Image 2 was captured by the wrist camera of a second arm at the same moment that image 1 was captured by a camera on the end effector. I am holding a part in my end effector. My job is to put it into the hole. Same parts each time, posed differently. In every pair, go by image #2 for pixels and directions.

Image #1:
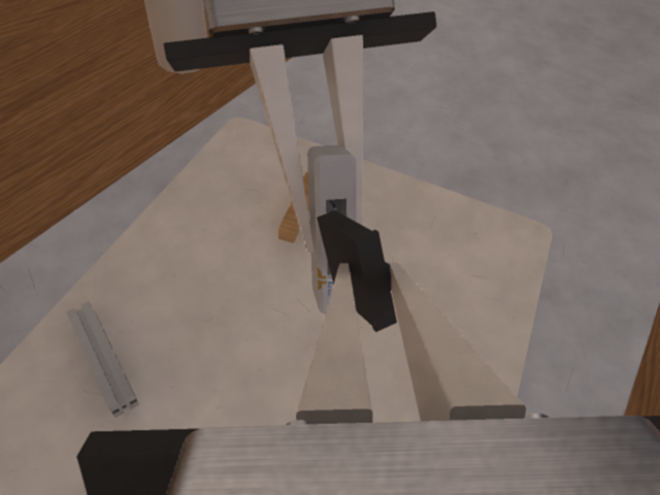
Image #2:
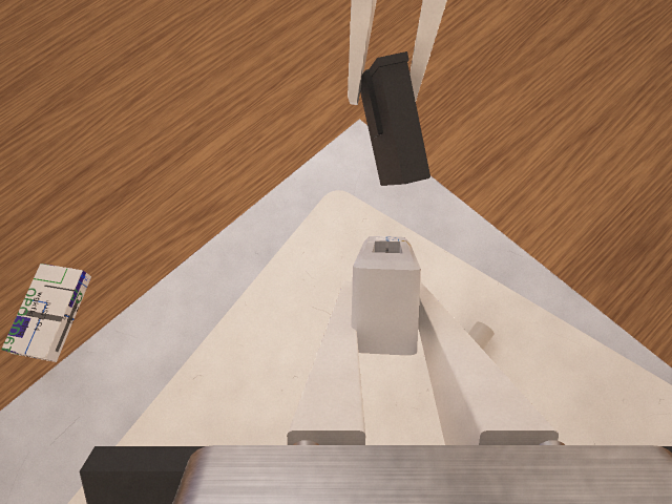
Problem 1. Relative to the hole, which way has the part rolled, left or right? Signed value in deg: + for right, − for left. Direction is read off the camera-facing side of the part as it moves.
12

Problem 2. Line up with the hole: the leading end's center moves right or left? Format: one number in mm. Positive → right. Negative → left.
-4
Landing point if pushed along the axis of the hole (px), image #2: [400, 247]
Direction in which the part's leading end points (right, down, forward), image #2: [0.22, 0.96, 0.14]

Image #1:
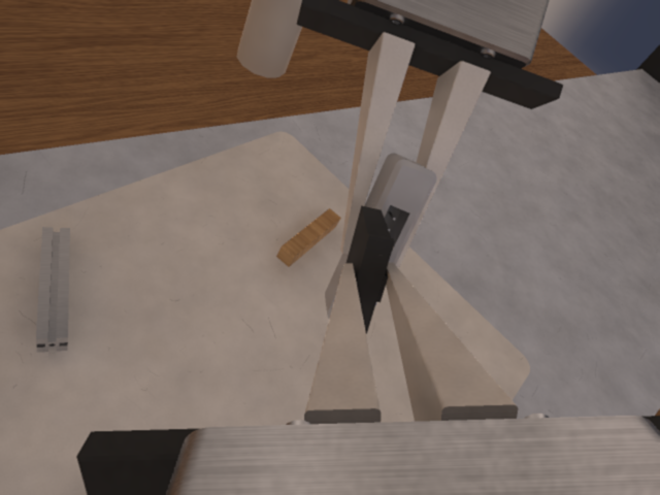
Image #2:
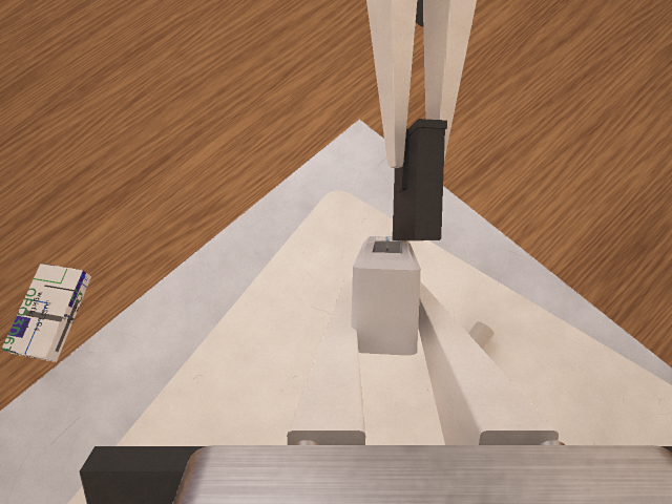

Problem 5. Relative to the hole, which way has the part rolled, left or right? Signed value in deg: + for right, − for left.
11

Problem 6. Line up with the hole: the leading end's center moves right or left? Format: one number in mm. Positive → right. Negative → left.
-7
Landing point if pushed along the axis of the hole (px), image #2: [414, 246]
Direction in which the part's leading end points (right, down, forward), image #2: [-0.03, 1.00, 0.02]
